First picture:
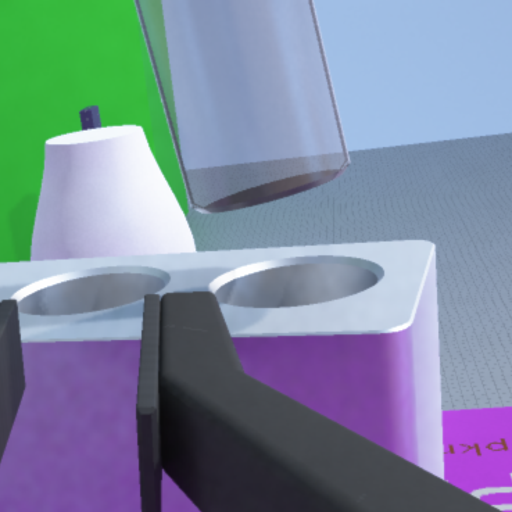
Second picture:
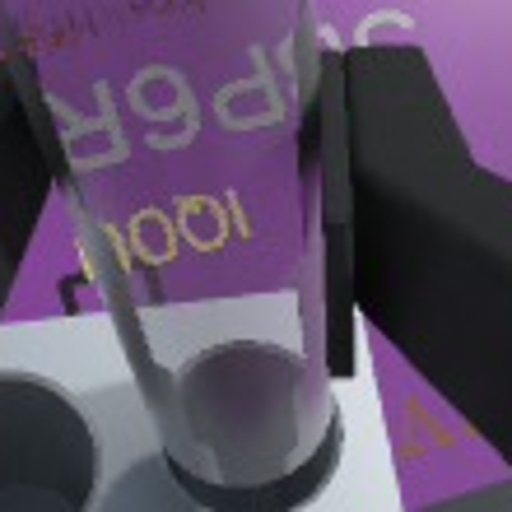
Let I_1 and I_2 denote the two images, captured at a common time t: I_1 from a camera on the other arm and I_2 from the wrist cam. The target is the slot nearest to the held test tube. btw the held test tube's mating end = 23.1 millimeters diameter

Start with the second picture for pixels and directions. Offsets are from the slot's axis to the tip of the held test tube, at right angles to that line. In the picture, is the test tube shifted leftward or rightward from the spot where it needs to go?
It's shifted leftward.
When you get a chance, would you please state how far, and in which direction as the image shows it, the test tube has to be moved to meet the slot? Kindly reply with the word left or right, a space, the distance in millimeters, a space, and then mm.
right 2.1 mm
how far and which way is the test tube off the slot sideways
2.1 mm left
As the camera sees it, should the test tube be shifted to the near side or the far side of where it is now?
the far side
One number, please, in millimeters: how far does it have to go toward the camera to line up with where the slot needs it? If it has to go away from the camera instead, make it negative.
-0.7 mm
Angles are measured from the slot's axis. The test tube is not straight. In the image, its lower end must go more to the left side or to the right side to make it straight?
left
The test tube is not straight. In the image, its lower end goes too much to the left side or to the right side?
right
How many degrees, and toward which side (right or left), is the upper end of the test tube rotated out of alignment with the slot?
8.9° to the left
